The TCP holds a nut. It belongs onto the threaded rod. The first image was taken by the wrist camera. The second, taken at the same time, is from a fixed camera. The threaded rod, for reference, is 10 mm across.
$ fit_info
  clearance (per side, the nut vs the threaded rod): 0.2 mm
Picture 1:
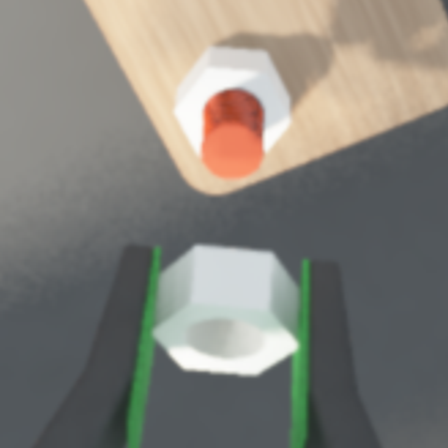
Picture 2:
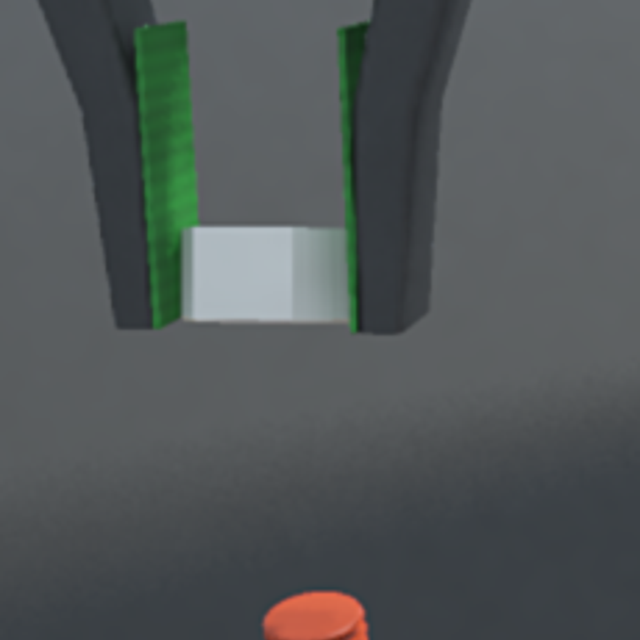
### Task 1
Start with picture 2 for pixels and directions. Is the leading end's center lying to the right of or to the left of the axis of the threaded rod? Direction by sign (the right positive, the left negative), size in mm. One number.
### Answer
+1
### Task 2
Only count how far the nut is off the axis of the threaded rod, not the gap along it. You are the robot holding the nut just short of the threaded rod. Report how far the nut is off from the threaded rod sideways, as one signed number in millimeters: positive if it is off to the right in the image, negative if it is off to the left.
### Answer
+1 mm
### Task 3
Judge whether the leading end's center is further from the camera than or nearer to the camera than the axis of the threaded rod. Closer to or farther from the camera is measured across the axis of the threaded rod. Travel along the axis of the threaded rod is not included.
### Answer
further
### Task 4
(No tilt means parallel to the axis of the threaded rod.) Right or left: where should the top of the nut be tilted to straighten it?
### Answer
left
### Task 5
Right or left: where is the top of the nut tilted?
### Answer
right
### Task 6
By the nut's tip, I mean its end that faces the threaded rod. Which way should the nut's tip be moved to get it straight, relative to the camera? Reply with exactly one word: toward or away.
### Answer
away
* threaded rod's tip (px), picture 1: (232,153)
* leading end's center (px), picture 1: (228,282)
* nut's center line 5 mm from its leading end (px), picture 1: (226,316)
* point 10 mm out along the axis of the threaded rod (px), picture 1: (231,187)
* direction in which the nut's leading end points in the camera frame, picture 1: [0.07, -0.72, 0.69]
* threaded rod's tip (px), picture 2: (312,615)
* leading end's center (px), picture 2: (274,320)
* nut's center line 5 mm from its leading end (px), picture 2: (274,267)
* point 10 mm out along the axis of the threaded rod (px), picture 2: (298,524)
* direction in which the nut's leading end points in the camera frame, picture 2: [-0.01, 1.00, 0.04]
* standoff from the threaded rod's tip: 30 mm
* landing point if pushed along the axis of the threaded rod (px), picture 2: (317,605)
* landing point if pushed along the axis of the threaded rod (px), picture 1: (231,163)
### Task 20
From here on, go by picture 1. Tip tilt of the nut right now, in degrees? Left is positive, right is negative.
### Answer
-3°
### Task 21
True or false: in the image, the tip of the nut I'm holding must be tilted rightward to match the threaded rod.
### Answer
False
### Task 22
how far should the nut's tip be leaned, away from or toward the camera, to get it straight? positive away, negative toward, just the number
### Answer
+21°
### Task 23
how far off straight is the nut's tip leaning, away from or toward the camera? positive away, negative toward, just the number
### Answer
-21°
